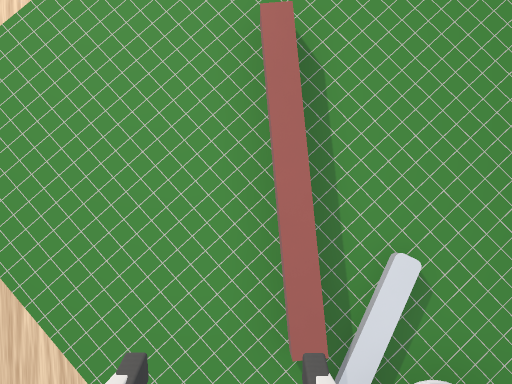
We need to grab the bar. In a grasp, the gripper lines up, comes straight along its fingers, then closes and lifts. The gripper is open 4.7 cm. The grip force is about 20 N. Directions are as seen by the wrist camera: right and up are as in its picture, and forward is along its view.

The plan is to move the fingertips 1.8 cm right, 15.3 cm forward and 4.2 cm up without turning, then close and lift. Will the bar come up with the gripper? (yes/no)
no

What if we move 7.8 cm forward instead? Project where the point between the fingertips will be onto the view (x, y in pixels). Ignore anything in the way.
(236, 300)

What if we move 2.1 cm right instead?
(294, 366)

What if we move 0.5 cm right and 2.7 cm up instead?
(241, 276)
